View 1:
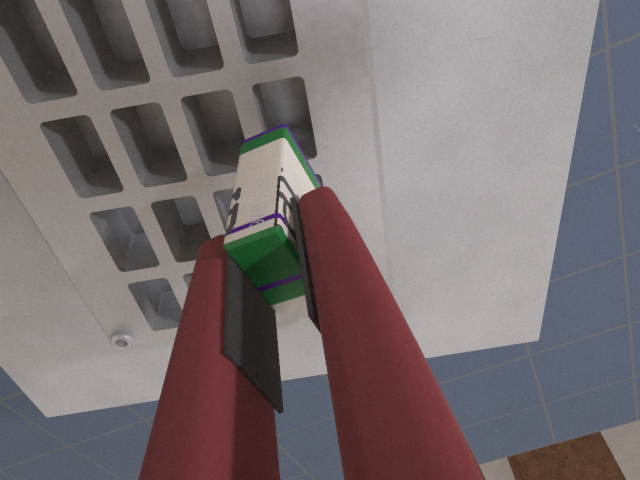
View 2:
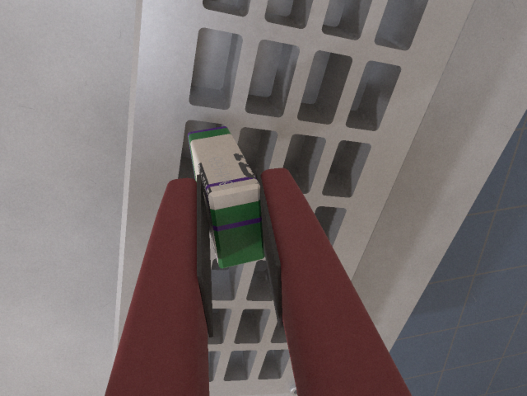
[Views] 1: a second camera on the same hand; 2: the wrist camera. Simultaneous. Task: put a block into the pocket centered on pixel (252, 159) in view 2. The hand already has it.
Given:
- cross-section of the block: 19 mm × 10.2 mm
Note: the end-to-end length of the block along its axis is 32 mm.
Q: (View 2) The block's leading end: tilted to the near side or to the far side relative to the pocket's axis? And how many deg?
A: Far side, 1°
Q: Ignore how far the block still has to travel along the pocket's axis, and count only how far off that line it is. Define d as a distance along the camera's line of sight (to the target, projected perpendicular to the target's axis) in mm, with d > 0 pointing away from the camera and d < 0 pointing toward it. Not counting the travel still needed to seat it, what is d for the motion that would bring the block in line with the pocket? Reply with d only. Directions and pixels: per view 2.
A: 9.7
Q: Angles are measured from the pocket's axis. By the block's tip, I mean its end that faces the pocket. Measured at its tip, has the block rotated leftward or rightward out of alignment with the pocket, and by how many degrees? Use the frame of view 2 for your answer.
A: Leftward, 5°
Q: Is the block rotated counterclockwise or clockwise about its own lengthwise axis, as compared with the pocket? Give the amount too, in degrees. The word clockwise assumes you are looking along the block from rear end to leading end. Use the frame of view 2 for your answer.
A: Counterclockwise, 16°
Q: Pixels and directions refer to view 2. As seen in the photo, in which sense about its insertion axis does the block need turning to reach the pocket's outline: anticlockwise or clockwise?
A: clockwise
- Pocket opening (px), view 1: (217, 135)
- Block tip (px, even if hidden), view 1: (285, 166)
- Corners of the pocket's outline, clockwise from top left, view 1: (178, 97), (230, 88), (253, 169), (206, 177)
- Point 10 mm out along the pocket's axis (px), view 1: (214, 158)
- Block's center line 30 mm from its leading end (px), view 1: (278, 269)
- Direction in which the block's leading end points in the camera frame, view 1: [-0.01, -0.68, 0.74]
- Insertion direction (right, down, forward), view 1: [-0.07, -0.63, 0.78]
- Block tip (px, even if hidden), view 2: (211, 161)
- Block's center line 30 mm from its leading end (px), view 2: (237, 225)
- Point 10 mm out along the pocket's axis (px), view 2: (259, 176)
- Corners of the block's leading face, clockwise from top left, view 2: (190, 133), (224, 127), (231, 187), (200, 193)
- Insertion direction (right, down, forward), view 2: [-0.20, -0.54, 0.82]
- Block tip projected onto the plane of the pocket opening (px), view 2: (207, 142)
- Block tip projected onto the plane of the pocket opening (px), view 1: (284, 140)
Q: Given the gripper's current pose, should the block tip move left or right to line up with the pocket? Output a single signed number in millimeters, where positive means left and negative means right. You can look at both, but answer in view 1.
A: 14.7
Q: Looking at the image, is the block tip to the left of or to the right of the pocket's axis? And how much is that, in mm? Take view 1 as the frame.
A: Right, 14.7 mm
